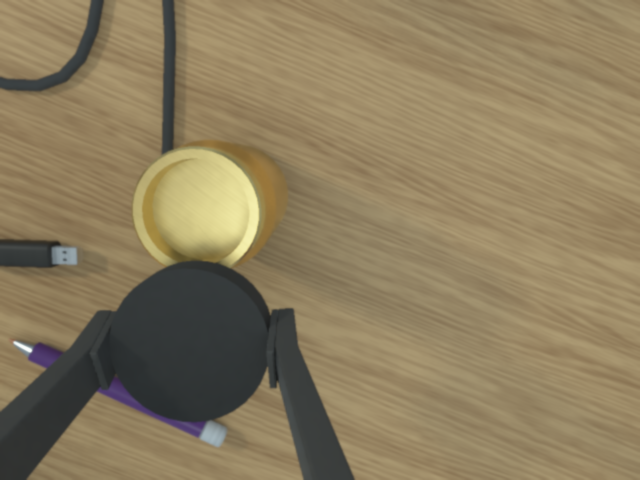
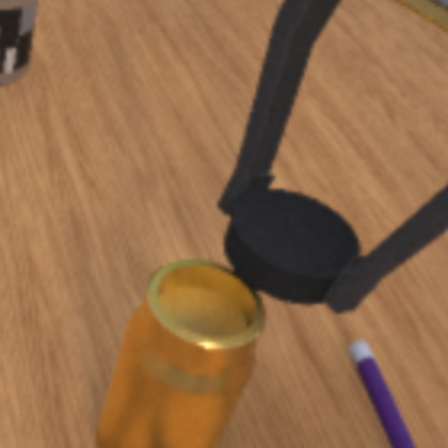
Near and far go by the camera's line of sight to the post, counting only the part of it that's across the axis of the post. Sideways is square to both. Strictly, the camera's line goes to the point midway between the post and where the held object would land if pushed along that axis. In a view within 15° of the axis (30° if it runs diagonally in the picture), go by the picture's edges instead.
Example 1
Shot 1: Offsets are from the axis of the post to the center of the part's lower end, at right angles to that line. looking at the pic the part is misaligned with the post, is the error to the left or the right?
to the right
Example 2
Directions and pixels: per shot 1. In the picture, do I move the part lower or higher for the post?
Move it higher in the picture.
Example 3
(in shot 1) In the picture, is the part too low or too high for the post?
It's too low in the picture.
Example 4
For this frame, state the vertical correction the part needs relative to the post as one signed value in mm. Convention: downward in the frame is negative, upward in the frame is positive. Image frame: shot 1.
+39.9 mm
